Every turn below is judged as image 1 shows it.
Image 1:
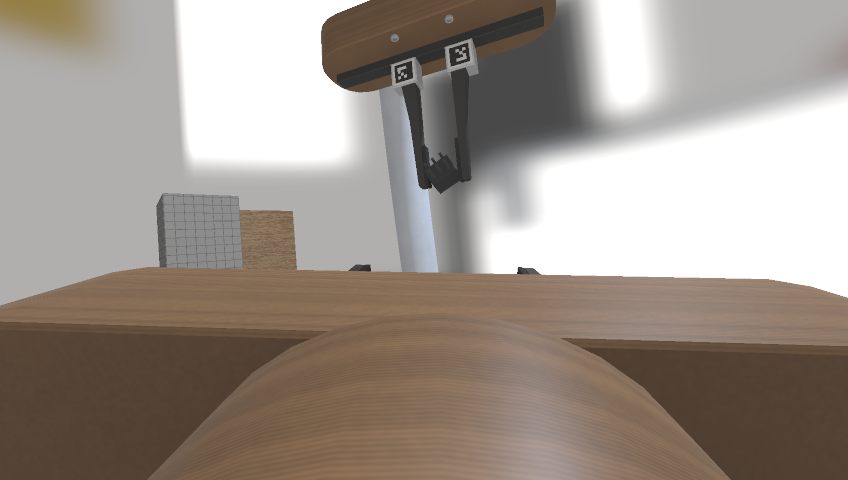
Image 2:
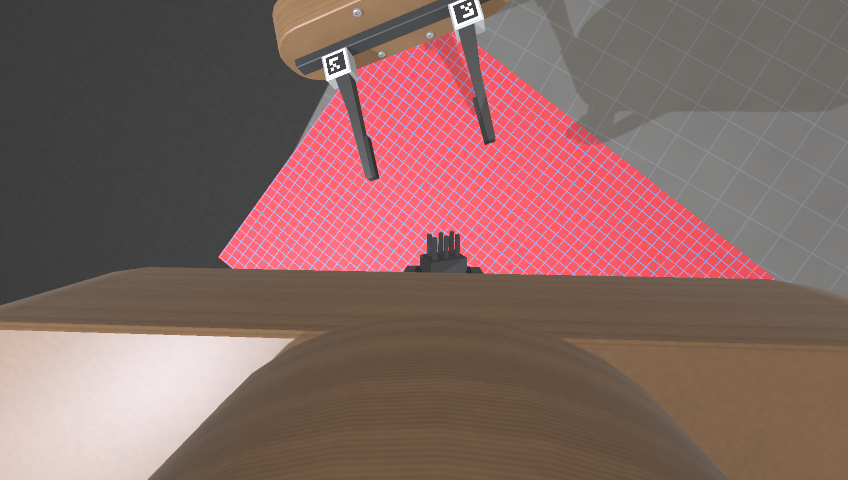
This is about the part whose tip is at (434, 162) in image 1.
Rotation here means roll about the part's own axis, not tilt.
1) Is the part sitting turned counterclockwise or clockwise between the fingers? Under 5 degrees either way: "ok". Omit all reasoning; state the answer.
Counterclockwise

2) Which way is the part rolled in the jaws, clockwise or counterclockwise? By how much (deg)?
Counterclockwise, 26 degrees
